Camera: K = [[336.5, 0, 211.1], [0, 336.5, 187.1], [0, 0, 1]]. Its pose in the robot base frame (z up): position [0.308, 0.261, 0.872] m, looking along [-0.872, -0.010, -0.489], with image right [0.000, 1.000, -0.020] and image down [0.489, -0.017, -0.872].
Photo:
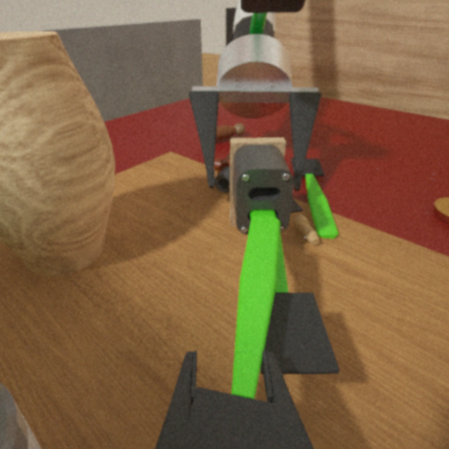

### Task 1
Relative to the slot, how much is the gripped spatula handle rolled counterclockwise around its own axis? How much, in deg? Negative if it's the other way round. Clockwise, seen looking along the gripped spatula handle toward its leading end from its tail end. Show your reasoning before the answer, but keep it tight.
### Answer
Across its leading end, its midline runs from (257, 216) to (274, 218)
Matched to the slot, that would run from (257, 217) to (274, 218)
So it's rolled about 1° clockwise
So: -1

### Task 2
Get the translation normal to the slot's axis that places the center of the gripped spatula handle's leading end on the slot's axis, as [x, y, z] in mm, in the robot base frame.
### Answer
[0.0, 2.2, 2.0]

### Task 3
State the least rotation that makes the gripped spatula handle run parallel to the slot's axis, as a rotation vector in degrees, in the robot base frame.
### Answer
[0, 0, 12]

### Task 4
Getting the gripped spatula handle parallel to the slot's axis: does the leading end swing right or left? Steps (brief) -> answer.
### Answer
Leading end at (266, 217)
50 mm back along its center line: (258, 279)
If it were straight, that would be at (281, 280)
The difference has a component of 22.6 px left
At about 2.22 px/mm, that's 22.6 / 2.22 = 10.2 mm
Its tail end leans asin(10.2 / 50) = 12° that way, so its leading end points right
So: Left

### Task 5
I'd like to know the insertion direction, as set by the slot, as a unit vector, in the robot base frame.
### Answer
[-1.00, 0.00, 0.00]

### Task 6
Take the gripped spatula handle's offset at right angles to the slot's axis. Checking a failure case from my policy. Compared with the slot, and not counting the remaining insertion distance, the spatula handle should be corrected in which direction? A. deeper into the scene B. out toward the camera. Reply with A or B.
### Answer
B

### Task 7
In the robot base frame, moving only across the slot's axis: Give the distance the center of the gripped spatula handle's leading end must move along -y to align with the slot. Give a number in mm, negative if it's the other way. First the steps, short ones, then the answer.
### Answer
Move right ≈ 2.6 mm, along [0.00, 0.96, 0.27]
Move farther from the camera ≈ -1.3 mm, along [0.00, 0.27, -0.96]
y: 2.6 × 0.96 + -1.3 × 0.27 = 2.1 mm
So: -2.1

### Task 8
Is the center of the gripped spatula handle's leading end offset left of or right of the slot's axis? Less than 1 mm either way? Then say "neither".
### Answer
Left
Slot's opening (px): (264, 194)
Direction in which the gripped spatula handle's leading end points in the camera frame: [0.21, -0.48, 0.85]
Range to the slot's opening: 21.8 cm
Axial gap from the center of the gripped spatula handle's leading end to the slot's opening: 23.9 mm
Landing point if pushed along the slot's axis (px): (260, 196)
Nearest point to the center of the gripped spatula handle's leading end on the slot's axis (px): (270, 214)
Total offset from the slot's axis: 3.0 mm
